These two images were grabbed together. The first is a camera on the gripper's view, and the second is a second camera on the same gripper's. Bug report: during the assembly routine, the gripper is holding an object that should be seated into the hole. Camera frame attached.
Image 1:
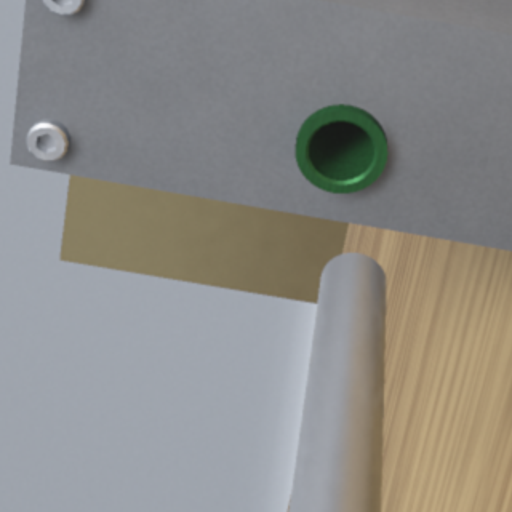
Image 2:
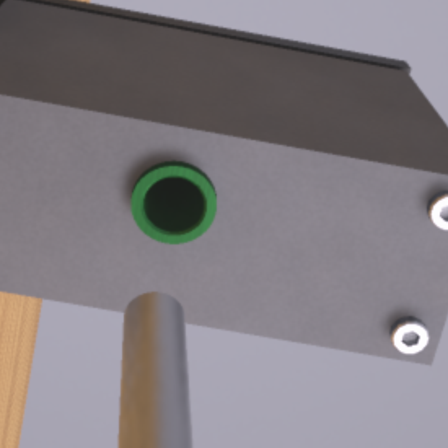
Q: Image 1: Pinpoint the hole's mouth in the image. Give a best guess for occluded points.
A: [341, 152]

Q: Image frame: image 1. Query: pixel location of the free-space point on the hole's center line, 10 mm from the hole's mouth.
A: [340, 188]

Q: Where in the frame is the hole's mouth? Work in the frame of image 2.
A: [173, 205]

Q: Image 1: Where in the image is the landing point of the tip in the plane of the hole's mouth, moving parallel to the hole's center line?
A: [353, 153]

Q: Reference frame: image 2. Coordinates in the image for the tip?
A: [154, 314]

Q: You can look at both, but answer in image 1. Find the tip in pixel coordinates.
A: [353, 278]

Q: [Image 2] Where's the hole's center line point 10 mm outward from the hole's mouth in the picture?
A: [172, 237]

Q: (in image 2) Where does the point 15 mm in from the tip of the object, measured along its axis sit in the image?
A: [155, 398]

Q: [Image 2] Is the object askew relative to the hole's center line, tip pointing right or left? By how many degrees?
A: 3 degrees left

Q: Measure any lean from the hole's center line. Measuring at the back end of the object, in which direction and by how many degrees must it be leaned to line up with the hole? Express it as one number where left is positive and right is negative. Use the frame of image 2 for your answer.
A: +3°

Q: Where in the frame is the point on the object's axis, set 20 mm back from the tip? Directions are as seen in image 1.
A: [344, 398]

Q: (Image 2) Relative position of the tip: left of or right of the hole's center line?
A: Left

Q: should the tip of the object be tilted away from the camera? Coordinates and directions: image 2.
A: yes

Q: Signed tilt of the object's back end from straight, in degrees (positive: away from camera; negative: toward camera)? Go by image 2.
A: +2°

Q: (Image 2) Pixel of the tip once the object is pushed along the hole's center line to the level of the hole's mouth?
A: [162, 204]

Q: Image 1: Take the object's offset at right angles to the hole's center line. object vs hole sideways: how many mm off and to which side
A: 1.8 mm, right
